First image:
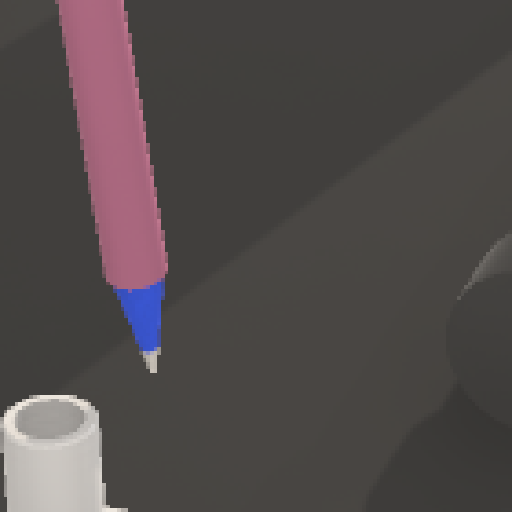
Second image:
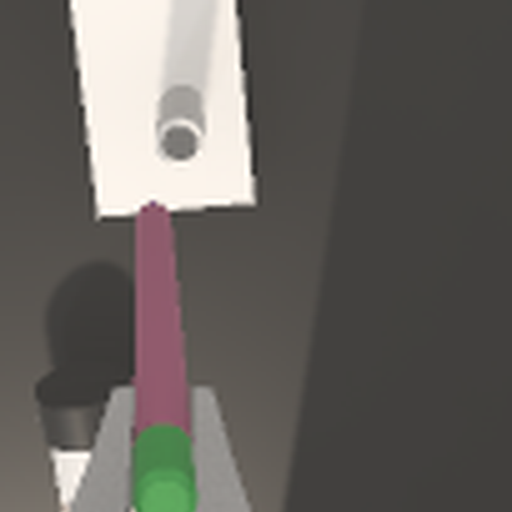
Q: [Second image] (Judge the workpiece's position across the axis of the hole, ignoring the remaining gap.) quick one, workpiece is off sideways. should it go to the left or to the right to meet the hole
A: to the right
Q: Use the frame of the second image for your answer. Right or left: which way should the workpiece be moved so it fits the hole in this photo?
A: right
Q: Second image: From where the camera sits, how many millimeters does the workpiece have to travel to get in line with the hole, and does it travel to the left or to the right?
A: 5.3 mm, to the right
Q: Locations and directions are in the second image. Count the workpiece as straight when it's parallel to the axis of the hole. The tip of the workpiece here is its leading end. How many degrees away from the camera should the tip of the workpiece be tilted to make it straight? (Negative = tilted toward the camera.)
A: -5°
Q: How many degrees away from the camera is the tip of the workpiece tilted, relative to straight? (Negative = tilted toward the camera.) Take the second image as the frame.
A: 5°
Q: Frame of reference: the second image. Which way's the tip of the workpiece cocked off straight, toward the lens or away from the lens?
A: Away
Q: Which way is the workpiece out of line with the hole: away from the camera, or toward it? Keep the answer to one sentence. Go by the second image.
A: It is out of line away from the camera.
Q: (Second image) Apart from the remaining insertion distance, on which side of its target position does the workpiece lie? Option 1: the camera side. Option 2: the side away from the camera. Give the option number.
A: 2
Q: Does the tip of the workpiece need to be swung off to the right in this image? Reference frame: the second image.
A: Yes.
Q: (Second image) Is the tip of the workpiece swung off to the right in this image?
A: No.
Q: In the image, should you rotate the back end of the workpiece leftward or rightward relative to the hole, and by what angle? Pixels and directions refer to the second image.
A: Leftward, 2°
